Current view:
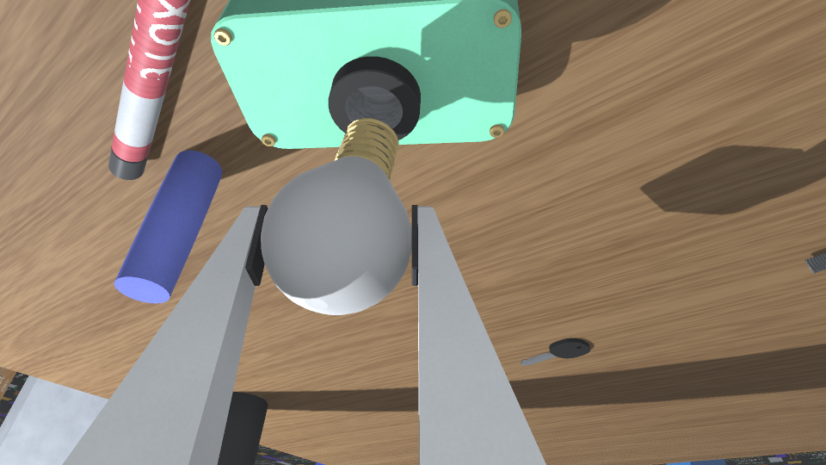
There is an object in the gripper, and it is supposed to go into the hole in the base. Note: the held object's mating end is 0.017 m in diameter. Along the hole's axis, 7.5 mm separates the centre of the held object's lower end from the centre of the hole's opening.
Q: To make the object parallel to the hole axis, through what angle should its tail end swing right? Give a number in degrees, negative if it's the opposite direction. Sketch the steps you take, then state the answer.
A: Leading end at (372, 138)
50 mm back along its center line: (326, 275)
If it were straight, that would be at (351, 278)
The difference has a component of 25.1 px left
At about 4.16 px/mm, that's 25.1 / 4.16 = 6.0 mm
Its tail end leans asin(6.0 / 50) = 7° that way, so its leading end points right
=> 7

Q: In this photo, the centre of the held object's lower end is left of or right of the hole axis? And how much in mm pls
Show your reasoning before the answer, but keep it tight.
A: Leading end at (372, 138), hole at (373, 110)
Gap along the axis ≈ 7.5 mm
Pushed straight in, it lands at (375, 122)
Its miss has a component of 3.4 px right
Scale that way ≈ 3.24 px/mm
Offset = 3.4 / 3.24 = 1.0 mm
=> 1.0 mm right

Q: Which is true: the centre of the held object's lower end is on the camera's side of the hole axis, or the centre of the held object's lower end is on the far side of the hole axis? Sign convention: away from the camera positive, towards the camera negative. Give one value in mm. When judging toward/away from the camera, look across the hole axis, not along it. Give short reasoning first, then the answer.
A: Leading end at (372, 138), hole at (373, 110)
Gap along the axis ≈ 7.5 mm
Pushed straight in, it lands at (375, 122)
Its miss has a component of 11.6 px away from the camera
Scale that way ≈ 2.53 px/mm
Offset = 11.6 / 2.53 = 4.6 mm
=> 4.6

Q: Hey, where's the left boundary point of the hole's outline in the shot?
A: (345, 105)

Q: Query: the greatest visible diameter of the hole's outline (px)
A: 58

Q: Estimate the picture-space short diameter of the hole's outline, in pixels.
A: 46

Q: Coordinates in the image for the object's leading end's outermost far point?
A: (370, 156)

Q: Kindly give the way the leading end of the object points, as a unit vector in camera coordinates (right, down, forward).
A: [0.18, -0.78, 0.60]
